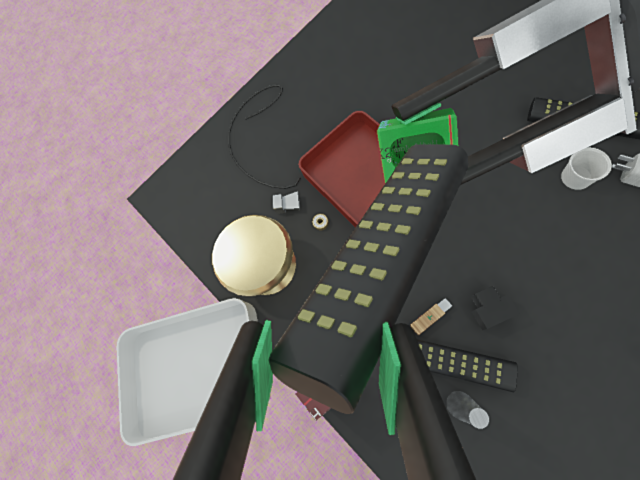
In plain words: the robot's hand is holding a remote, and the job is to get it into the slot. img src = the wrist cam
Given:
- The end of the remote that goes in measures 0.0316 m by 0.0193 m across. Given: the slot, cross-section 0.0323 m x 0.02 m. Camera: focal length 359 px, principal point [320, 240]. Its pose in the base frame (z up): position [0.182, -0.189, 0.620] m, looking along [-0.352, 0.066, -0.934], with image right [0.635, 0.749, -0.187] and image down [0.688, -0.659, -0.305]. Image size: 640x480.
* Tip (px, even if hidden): [436, 160]
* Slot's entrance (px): [417, 151]
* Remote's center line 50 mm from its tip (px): [401, 221]
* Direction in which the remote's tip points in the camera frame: [0.49, -0.66, 0.56]
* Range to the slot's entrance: 23.0 cm
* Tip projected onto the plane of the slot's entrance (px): [433, 145]
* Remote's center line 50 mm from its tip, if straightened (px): [442, 195]
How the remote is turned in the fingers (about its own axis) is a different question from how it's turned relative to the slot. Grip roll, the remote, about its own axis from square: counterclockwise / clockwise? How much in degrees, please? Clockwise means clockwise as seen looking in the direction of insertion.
Counterclockwise, 19°
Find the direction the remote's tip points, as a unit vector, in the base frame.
[-0.34, 0.84, -0.41]
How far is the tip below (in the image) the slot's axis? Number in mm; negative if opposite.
-4.0
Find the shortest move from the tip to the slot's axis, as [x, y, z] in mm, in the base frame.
[-5.2, -8.0, -2.6]
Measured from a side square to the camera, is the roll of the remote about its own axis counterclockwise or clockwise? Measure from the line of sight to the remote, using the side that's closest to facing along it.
Counterclockwise
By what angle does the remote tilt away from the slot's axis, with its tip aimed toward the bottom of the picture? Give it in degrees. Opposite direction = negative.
-18
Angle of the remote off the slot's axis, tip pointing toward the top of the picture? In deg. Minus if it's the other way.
18
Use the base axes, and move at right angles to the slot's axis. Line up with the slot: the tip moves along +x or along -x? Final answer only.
-x
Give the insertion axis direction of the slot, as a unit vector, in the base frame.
[-0.48, 0.54, -0.69]
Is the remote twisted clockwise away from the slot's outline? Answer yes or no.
Yes
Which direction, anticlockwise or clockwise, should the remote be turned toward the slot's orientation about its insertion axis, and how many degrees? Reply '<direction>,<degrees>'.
anticlockwise,2
